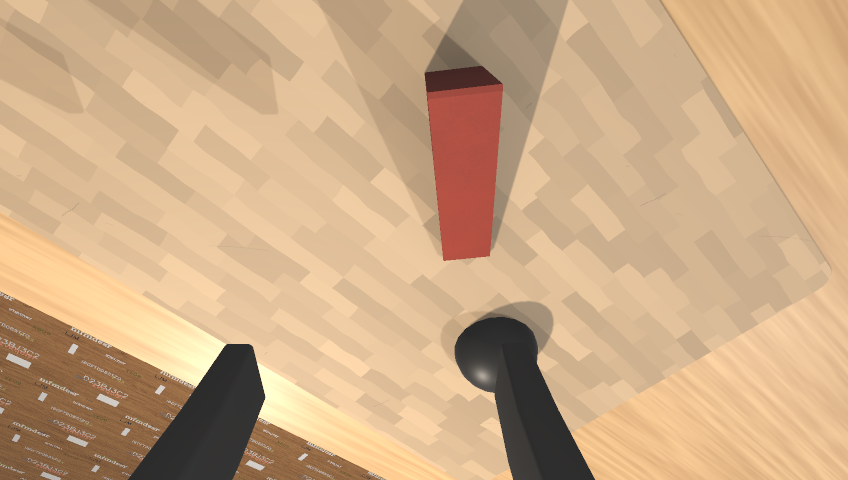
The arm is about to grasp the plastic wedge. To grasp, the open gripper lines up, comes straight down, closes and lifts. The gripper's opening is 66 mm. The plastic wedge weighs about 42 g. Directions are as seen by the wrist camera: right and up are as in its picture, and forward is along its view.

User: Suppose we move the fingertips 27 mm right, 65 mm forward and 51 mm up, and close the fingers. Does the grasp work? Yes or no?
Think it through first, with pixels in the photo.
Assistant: Open fingertips: (382, 206) and (534, 206)
Their height above the table: 10 mm
Way in: clear.
The fingers overlap it by 14 mm from their tips.
Width at the pads: 23 mm
Once gripped, the pads press on it head-on.
Weight: about 42 g
Center of mass: (461, 156), 23 mm horizontally from the middle of where it's gripped
The pads can hold that.
Answer: Yes

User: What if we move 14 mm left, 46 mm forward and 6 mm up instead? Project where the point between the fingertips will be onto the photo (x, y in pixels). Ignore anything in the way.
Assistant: (355, 318)

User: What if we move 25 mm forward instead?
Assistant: (387, 349)

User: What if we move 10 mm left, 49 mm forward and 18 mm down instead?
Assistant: (368, 377)
